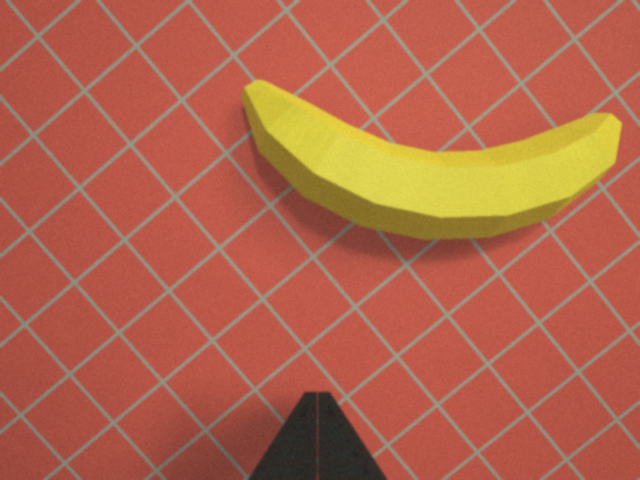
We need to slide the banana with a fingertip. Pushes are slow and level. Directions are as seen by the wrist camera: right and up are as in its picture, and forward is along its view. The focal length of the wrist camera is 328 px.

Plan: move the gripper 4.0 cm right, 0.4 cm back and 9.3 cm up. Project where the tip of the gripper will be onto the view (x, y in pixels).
(444, 122)

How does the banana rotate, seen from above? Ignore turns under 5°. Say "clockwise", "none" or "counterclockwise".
clockwise

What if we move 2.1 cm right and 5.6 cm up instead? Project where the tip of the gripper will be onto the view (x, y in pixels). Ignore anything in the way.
(379, 239)

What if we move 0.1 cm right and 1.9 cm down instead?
(321, 466)

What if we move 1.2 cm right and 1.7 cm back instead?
(358, 440)

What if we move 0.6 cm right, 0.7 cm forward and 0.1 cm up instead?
(334, 395)
